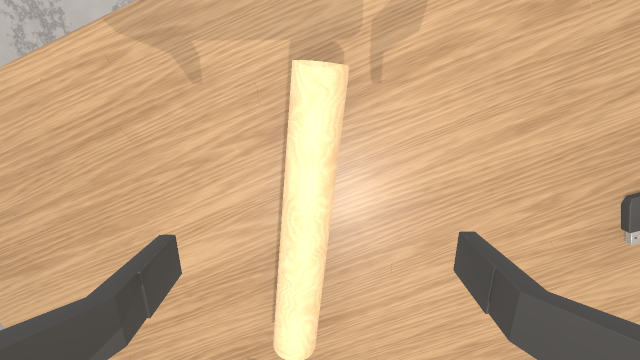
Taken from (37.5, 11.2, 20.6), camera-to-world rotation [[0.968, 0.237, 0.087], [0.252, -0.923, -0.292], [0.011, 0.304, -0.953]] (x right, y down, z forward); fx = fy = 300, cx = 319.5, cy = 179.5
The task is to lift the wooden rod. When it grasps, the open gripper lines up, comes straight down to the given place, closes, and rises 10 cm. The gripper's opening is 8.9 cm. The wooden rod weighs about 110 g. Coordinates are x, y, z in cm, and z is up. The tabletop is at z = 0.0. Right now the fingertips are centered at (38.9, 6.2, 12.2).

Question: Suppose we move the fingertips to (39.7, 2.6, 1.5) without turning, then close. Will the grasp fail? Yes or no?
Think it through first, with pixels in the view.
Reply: Open fingertips: (251, 217) and (379, 216)
Their height above the table: 1.5 cm
Way in: clear.
The fingers overlap it by 1.8 cm from their tips.
Width at the pads: 3.5 cm
Once gripped, the pads press on it about 5° from head-on.
Weight: about 110 g
Center of mass: (305, 224), 0.5 cm horizontally from the middle of where it's gripped
The pads can hold that.
Answer: No
